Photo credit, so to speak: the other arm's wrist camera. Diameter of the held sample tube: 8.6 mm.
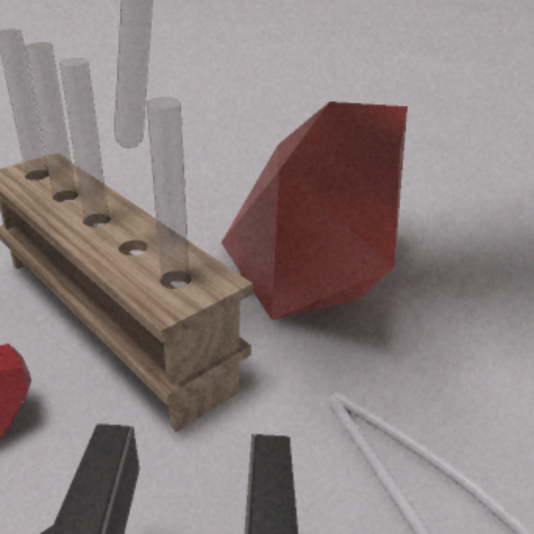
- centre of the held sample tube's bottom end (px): (128, 147)
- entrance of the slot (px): (133, 247)
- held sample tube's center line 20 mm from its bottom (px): (132, 78)
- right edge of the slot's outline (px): (147, 246)
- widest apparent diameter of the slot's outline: 29 px
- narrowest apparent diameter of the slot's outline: 15 px
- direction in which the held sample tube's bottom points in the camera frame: [-0.13, 0.94, 0.32]
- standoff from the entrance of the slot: 35 mm
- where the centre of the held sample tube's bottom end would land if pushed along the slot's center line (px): (138, 247)
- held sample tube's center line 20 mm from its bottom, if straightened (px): (121, 81)

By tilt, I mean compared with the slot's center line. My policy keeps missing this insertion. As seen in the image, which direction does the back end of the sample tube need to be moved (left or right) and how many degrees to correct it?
Left, 9 degrees

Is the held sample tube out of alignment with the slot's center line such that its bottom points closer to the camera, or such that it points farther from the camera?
closer

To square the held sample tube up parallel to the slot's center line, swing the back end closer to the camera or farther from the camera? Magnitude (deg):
13 deg closer

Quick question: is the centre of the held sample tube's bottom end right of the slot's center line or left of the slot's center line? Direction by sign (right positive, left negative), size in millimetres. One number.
2

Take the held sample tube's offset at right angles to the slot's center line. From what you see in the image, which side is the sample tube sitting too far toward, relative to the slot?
The right
